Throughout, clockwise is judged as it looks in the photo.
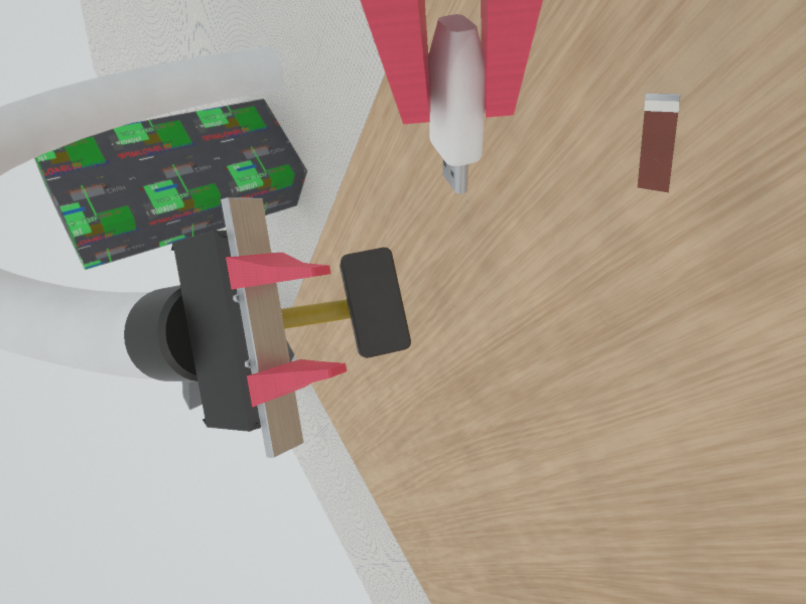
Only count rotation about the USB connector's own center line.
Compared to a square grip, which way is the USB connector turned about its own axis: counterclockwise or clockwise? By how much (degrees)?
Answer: counterclockwise, 21 degrees

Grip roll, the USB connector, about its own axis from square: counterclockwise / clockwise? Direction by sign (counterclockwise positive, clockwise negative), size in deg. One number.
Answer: 21
